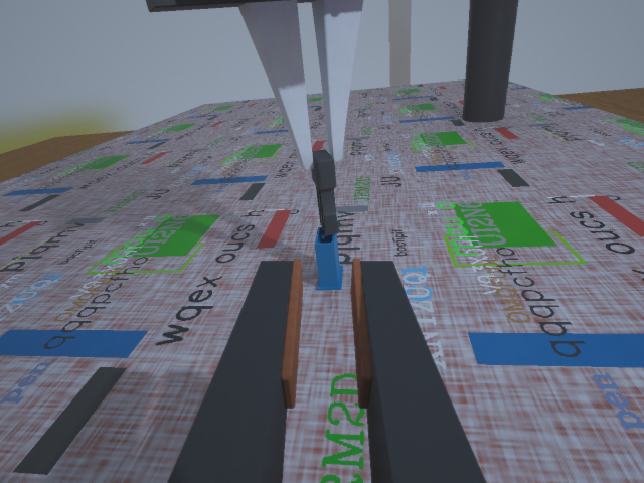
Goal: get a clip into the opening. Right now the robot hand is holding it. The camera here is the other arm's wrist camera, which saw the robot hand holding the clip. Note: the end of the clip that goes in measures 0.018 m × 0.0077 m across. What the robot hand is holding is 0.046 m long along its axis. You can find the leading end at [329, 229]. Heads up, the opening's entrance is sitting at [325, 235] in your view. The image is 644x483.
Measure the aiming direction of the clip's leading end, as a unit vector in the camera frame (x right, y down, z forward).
[0.10, 0.87, 0.48]

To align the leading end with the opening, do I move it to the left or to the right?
left

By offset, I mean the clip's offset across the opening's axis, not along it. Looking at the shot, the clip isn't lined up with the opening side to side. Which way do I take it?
Left

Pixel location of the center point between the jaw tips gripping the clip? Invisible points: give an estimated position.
[322, 164]

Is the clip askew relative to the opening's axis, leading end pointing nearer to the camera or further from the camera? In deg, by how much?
0°

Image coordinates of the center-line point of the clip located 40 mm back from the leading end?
[322, 165]

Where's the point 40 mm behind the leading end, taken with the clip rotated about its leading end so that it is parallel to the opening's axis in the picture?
[322, 165]

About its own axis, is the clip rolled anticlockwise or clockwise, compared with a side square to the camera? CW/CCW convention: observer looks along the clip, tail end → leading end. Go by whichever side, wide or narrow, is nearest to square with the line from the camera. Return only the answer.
anticlockwise

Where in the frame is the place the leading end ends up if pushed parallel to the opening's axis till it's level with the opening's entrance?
[329, 230]

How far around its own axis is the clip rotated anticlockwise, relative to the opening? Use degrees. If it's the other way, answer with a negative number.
17

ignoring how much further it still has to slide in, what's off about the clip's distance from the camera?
it's too far

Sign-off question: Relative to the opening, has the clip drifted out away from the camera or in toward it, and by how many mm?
Out away from the camera, 5.7 mm

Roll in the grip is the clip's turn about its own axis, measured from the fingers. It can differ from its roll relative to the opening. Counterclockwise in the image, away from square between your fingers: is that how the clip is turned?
No

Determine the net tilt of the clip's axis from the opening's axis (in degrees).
0°
